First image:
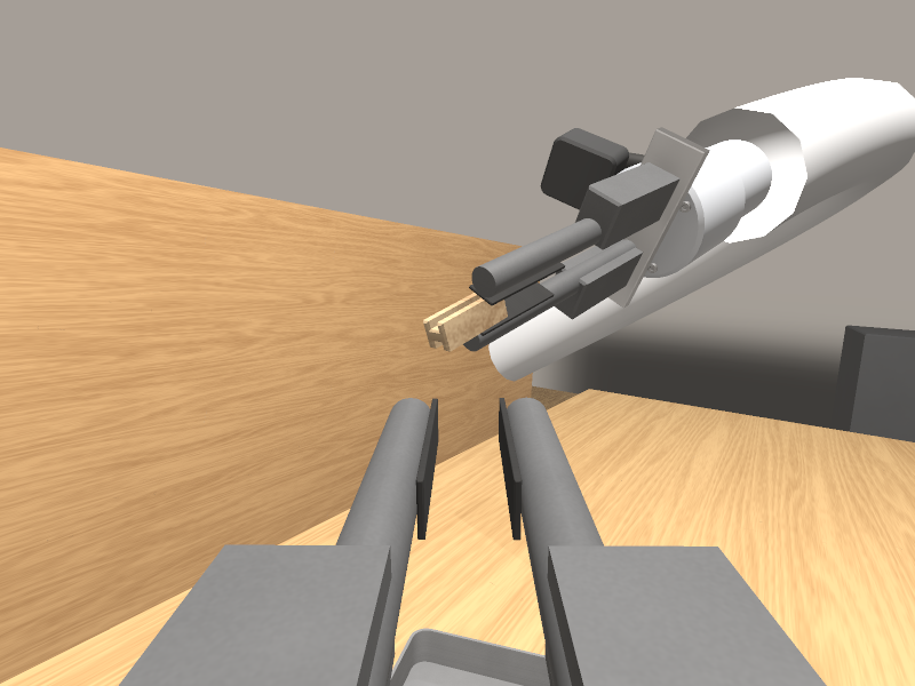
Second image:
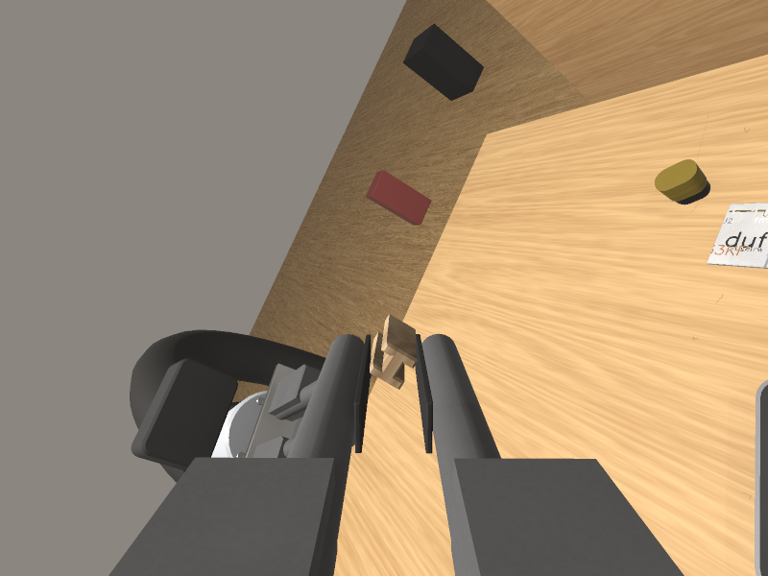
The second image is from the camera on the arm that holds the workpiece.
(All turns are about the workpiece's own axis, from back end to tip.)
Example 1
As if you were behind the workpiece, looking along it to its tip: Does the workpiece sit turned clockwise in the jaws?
yes
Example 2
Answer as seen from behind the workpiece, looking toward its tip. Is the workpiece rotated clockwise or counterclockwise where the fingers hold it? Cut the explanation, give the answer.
clockwise
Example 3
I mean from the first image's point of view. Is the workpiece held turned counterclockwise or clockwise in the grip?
counterclockwise
